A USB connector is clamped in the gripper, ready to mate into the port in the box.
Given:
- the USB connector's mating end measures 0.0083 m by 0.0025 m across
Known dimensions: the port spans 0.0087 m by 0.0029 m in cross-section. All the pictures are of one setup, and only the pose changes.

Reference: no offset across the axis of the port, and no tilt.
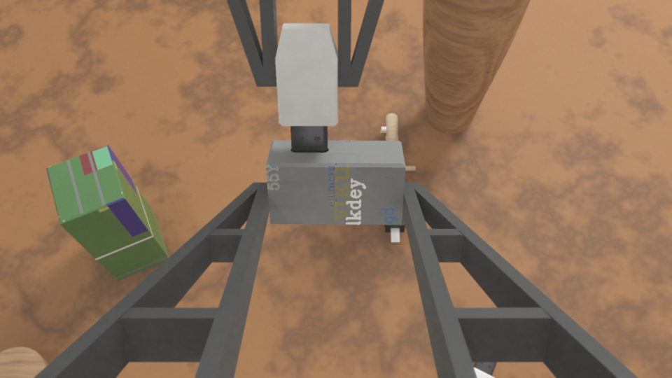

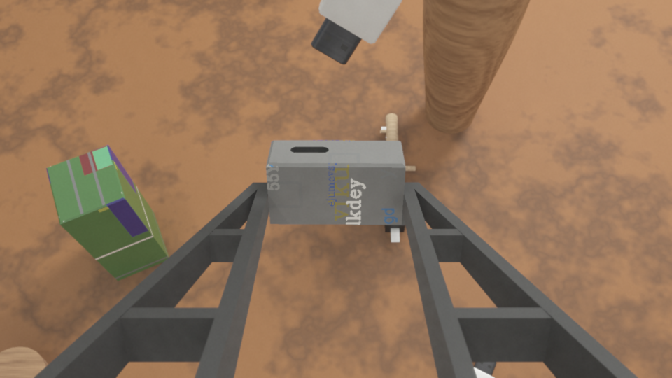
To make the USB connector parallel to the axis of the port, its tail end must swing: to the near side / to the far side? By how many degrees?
far side, 3 degrees

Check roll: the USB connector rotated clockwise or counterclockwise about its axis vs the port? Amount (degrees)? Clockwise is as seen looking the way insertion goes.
clockwise, 1 degree

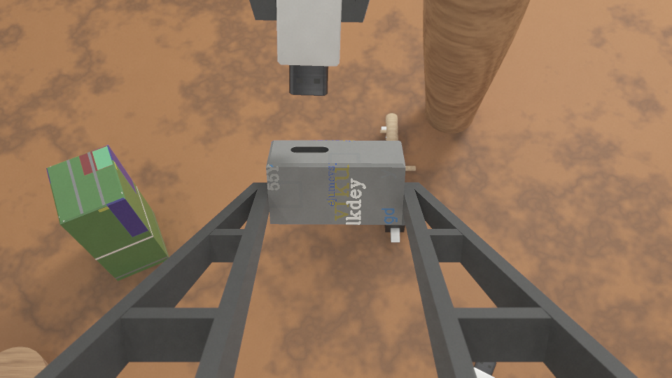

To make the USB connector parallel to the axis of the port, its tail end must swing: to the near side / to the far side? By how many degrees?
near side, 3 degrees

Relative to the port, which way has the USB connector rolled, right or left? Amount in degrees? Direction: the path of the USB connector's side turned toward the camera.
right, 1 degree

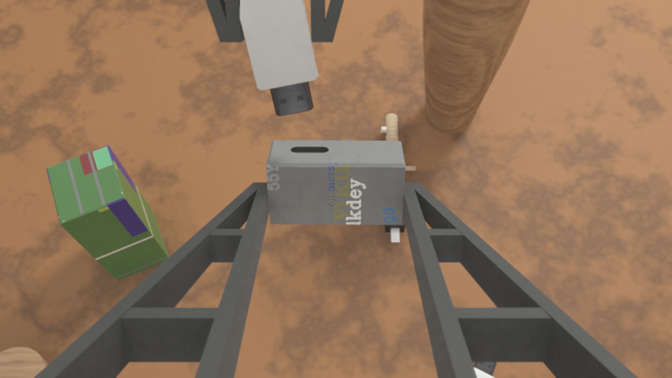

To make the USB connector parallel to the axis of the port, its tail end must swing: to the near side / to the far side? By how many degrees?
near side, 1 degree

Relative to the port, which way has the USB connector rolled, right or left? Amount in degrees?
right, 6 degrees

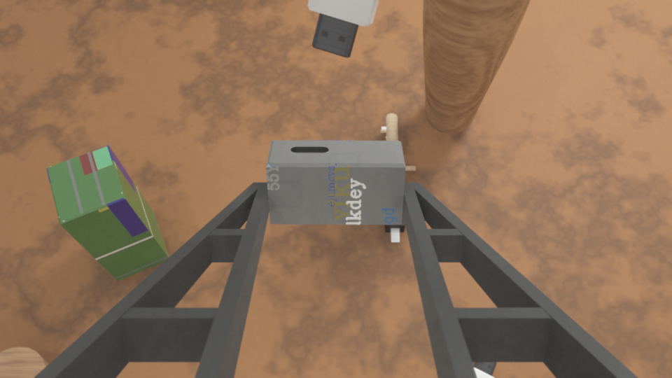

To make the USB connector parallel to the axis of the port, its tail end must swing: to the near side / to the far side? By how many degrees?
near side, 9 degrees

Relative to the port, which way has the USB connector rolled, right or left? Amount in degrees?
left, 15 degrees

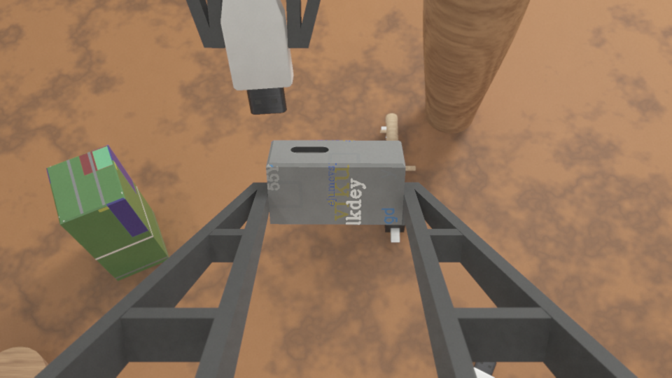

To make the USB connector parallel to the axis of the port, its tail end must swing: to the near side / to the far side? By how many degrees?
far side, 3 degrees

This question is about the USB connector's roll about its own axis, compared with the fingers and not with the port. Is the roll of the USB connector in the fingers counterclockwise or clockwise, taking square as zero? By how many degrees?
0 degrees

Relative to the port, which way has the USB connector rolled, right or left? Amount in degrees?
0 degrees

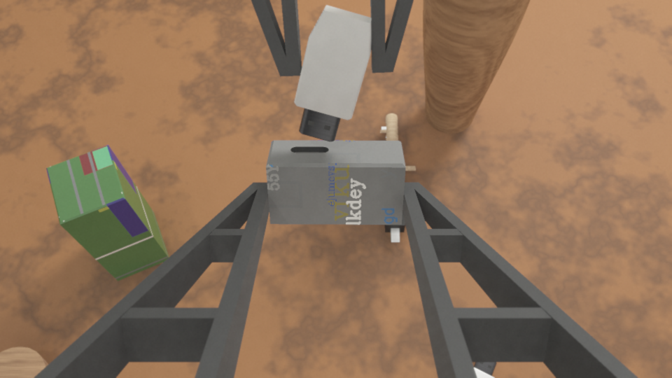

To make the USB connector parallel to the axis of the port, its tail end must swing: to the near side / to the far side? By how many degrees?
far side, 2 degrees

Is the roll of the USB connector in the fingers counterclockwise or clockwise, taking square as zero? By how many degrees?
clockwise, 6 degrees

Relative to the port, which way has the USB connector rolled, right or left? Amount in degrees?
left, 6 degrees

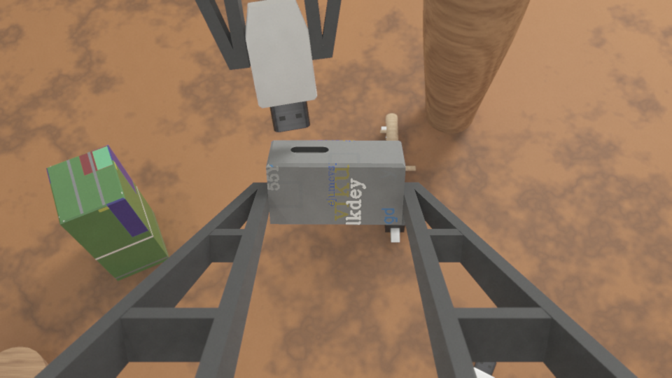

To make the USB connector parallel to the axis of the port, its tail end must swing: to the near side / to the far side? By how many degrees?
near side, 1 degree

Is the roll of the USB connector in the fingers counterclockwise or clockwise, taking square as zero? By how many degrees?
counterclockwise, 6 degrees

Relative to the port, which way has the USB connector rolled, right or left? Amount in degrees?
right, 10 degrees
